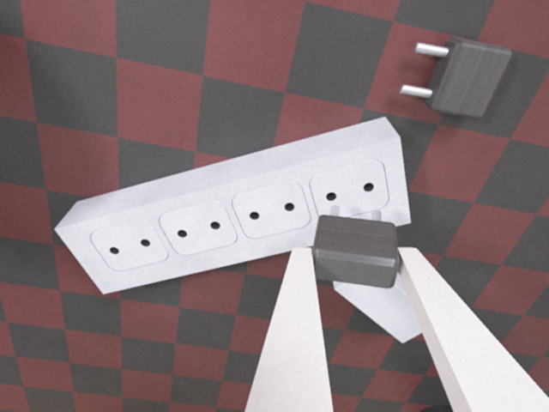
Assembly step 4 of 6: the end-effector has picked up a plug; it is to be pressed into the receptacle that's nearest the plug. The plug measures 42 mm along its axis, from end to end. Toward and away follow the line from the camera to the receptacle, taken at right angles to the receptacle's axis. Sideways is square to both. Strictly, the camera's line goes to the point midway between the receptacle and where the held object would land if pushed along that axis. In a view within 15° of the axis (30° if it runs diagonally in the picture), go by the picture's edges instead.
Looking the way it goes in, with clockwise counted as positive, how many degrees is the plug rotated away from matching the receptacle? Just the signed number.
+16

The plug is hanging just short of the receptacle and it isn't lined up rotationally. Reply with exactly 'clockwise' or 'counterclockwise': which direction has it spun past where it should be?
clockwise

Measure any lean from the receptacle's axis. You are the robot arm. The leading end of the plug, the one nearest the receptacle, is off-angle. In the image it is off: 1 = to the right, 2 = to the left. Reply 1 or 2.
1

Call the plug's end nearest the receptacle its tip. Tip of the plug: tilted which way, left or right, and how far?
11° to the right

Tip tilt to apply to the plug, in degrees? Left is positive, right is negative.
+11°
